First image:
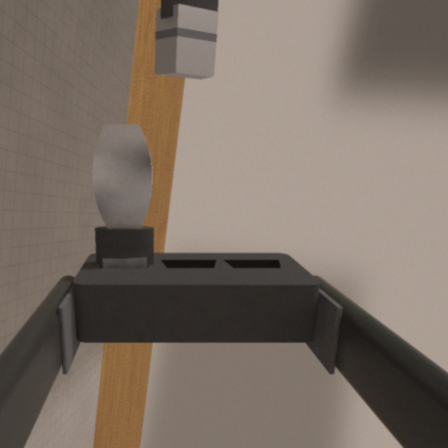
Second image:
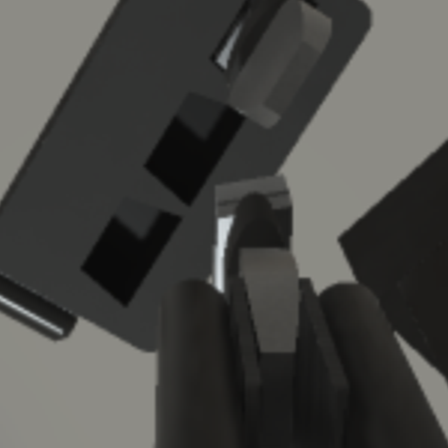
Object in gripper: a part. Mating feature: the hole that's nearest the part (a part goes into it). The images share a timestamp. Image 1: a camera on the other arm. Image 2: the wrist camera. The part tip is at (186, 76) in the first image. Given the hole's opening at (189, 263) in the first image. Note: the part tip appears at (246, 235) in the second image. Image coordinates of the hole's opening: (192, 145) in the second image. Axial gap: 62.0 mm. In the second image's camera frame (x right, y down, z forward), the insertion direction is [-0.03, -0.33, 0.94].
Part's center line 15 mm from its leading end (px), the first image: (189, 23)
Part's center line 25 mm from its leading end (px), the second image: (255, 289)
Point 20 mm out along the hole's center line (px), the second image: (199, 168)
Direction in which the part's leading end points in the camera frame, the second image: [0.01, -0.34, 0.94]
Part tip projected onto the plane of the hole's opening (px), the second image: (215, 146)
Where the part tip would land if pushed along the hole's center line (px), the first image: (183, 261)
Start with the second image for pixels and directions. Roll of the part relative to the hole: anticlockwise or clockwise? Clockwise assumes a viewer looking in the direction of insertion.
Anticlockwise
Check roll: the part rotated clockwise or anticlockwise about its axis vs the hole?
Anticlockwise
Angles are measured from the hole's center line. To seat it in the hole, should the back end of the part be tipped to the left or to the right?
right
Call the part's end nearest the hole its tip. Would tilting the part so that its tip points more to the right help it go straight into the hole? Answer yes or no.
no
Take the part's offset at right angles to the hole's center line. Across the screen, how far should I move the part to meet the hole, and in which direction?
4.2 mm to the left
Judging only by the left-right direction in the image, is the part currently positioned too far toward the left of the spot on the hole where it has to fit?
No
